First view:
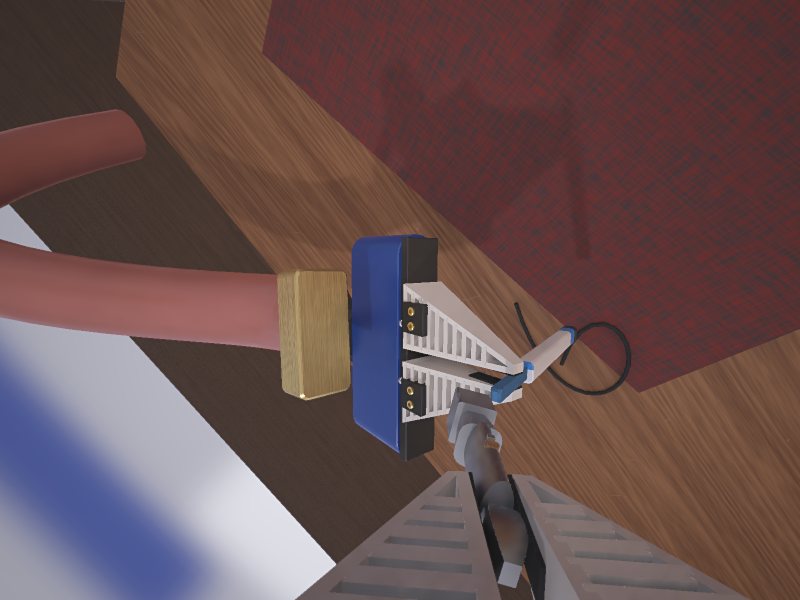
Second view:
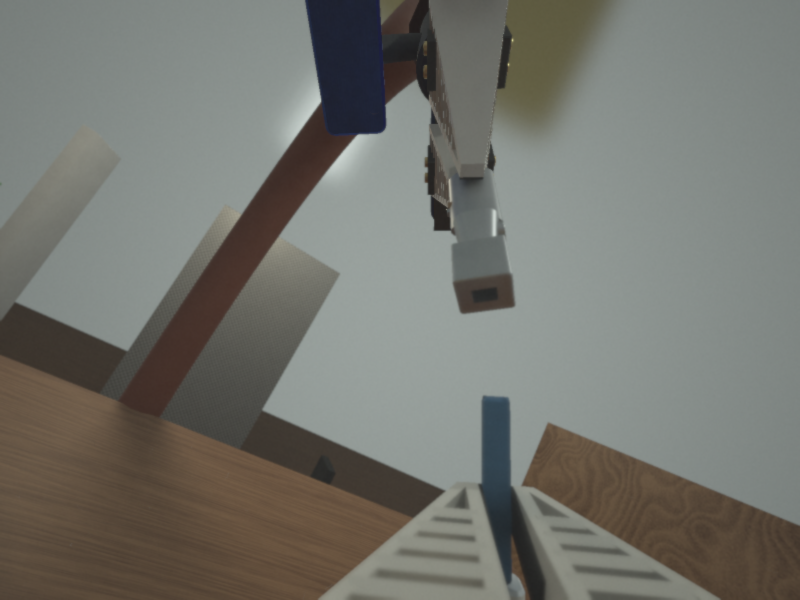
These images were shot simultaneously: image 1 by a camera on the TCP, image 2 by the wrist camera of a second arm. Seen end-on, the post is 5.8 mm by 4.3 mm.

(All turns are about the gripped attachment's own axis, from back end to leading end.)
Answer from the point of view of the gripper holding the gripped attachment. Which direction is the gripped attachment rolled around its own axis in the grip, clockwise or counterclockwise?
Clockwise
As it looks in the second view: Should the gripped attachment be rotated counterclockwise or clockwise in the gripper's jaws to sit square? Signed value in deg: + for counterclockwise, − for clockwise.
-12.8
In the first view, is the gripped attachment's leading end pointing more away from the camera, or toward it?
Away
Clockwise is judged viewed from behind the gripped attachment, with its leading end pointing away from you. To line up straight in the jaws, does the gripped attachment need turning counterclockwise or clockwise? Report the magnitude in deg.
12.8° counterclockwise
